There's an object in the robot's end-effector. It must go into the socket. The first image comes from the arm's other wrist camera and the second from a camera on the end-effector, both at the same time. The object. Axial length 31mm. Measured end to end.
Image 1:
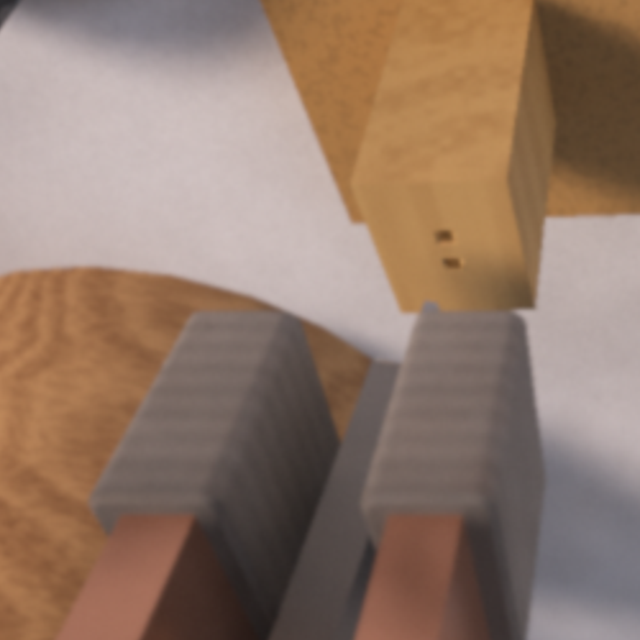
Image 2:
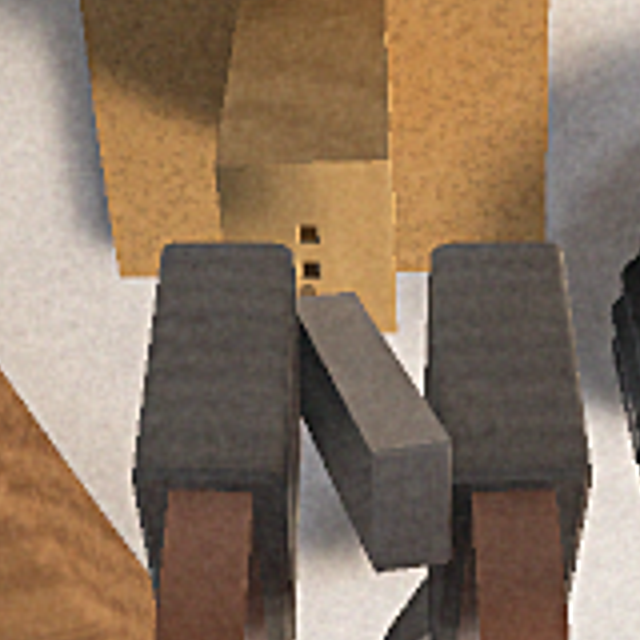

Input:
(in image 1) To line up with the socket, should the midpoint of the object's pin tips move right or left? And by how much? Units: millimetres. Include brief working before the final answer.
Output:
Tip at [437, 312], socket at [449, 251]
Gap along the axis ≈ 7.4 mm
Pushed straight in, it lands at [449, 250]
Its miss has a component of 0.6 px left
Scale that way ≈ 11.41 px/mm
Offset = 0.6 / 11.41 = 0.1 mm
Answer: 0.1 mm right

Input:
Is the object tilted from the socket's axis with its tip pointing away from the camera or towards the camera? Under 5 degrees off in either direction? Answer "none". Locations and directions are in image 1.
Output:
towards

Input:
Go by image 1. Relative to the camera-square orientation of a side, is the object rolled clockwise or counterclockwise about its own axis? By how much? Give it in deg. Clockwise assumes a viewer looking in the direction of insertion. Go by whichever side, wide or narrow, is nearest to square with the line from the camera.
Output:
21 degrees counterclockwise

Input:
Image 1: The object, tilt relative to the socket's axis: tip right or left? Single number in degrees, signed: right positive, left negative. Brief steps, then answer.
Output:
Tip at [437, 312]
20 mm back along its center line: [357, 540]
If it were straight, that would be at [398, 522]
The difference has a component of 38.1 px left
At about 13.68 px/mm, that's 38.1 / 13.68 = 2.8 mm
Its tail end leans asin(2.8 / 20) = 8° that way, so its tip points right
Answer: 8

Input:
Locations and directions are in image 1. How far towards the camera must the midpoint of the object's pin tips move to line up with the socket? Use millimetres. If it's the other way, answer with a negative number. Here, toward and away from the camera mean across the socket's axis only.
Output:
-0.1
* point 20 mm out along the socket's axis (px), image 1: [414, 438]
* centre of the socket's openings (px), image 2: [308, 253]
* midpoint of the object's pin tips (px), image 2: [305, 313]
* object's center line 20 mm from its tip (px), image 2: [369, 430]
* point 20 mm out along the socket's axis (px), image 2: [300, 427]
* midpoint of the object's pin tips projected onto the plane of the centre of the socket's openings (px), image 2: [308, 254]
